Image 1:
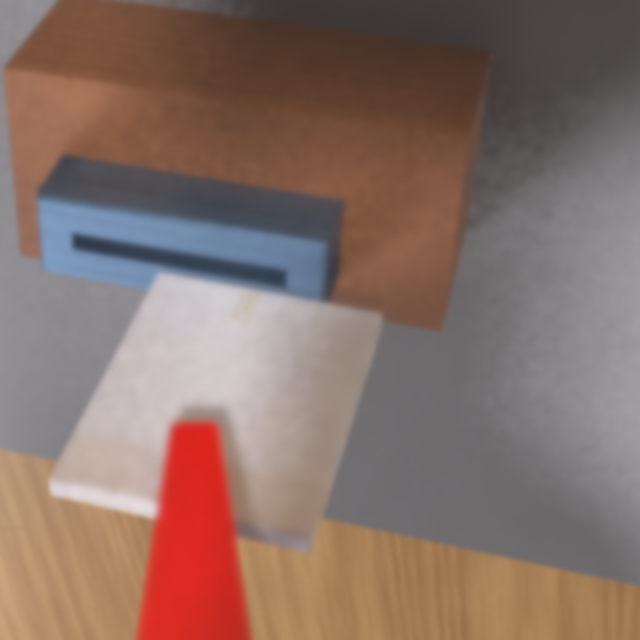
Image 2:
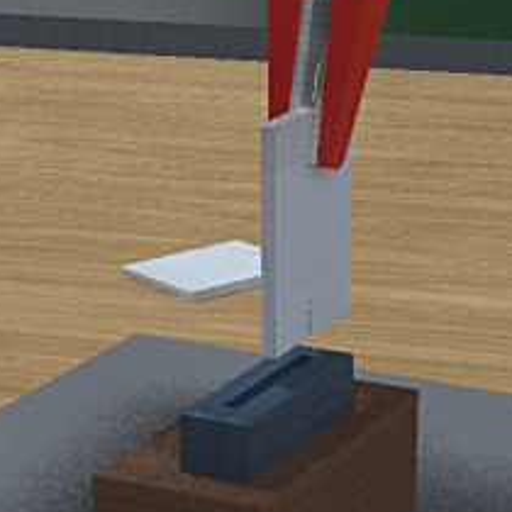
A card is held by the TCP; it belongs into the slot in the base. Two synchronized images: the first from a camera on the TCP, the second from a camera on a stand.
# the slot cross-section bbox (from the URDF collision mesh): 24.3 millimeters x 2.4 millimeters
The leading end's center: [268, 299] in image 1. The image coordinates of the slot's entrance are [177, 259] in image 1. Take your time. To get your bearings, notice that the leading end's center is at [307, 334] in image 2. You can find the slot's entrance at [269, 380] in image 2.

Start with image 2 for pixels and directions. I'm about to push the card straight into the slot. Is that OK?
Not yet. Move the card 5.2 mm left and 9.8 mm to the near side. Then slide it straight in.
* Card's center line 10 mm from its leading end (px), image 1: [243, 359]
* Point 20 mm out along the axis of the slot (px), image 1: [117, 378]
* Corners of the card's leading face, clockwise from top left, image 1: [159, 271], [382, 312], [381, 328], [159, 286]
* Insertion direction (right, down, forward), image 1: [0.28, -0.60, 0.75]
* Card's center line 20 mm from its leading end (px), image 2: [307, 194]
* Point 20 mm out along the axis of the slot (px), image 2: [270, 238]
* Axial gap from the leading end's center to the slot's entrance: 3.5 mm
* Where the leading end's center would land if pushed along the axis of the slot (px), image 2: [306, 357]
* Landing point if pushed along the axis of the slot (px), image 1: [276, 279]
